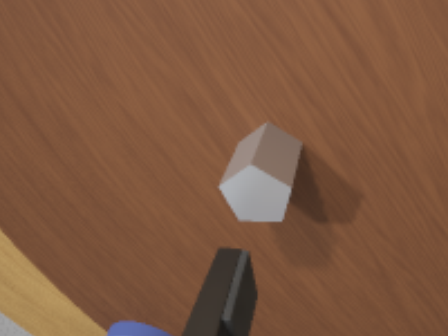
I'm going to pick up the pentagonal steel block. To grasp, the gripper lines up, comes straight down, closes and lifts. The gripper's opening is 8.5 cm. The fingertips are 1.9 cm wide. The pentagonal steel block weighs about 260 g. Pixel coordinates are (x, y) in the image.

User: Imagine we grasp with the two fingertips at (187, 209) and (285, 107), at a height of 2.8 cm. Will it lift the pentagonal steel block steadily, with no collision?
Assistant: Yes
